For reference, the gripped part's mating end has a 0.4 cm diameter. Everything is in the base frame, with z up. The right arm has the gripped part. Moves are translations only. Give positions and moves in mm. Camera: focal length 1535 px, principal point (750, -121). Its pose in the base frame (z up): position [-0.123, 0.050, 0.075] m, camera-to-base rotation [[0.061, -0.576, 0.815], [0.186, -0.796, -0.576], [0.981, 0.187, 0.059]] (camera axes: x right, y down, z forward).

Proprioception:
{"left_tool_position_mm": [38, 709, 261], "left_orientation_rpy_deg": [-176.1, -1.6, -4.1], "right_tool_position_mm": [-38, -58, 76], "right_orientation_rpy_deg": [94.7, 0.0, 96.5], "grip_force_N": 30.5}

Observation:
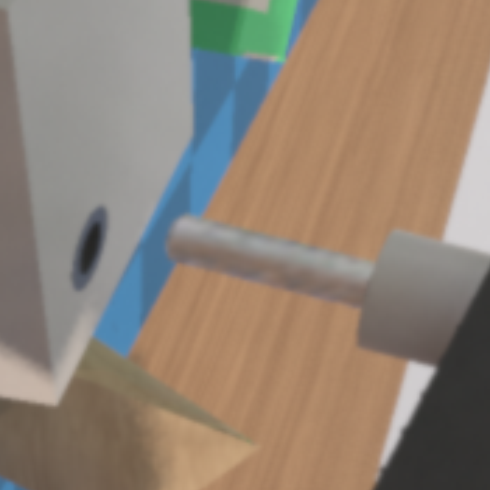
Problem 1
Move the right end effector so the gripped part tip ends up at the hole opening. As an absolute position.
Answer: [-41, -58, 70]
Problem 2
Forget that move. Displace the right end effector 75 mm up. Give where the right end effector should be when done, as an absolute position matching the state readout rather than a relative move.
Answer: [-38, -58, 151]
